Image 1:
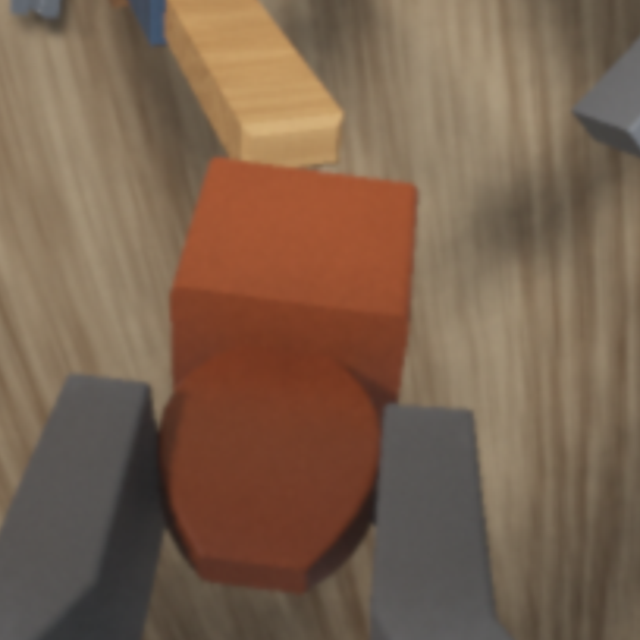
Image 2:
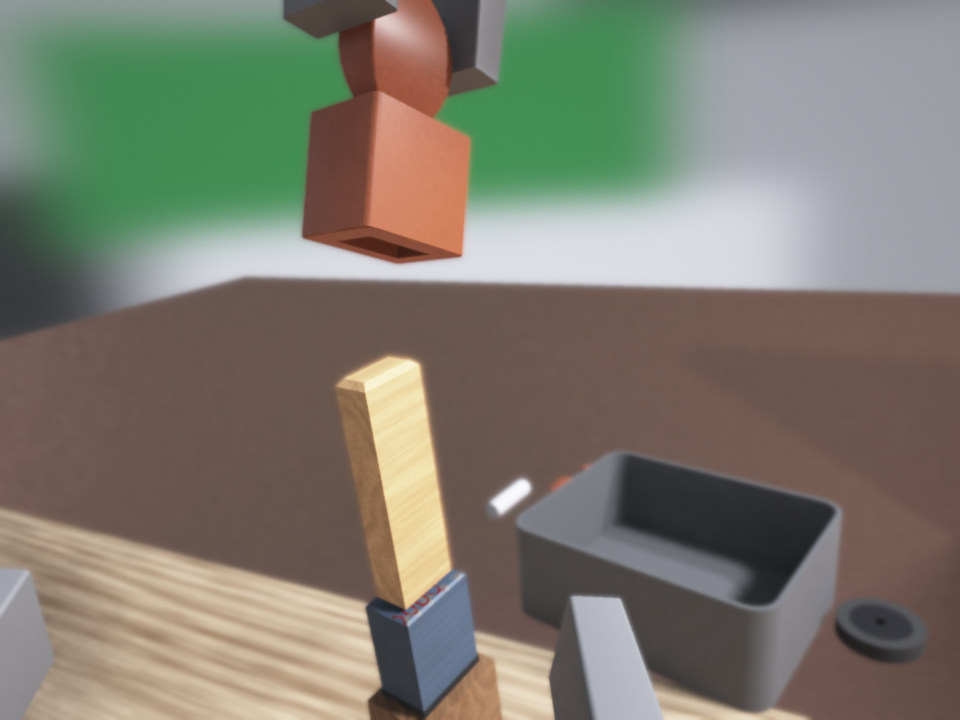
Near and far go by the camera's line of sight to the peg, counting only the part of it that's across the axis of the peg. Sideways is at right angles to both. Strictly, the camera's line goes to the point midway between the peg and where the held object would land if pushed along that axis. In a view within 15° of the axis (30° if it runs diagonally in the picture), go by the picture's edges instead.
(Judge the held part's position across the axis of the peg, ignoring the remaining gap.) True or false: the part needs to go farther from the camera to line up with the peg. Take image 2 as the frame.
False
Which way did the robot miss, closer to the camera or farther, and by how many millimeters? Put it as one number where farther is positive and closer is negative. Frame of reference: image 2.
+2.9 mm
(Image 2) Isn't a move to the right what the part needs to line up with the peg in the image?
No
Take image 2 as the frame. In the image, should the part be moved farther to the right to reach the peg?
No
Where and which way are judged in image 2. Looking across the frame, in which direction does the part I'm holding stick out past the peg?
To the right.
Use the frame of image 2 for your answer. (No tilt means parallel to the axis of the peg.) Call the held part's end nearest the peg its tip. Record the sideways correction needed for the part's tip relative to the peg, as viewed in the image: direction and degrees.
Right, 13°
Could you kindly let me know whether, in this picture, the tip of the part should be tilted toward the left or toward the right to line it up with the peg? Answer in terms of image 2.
The tip should be tilted toward the right.
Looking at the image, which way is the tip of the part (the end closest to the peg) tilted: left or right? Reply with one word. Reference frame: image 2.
left
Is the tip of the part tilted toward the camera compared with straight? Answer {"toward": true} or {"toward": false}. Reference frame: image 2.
{"toward": true}
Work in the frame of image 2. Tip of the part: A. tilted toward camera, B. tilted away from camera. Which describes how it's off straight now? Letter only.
A
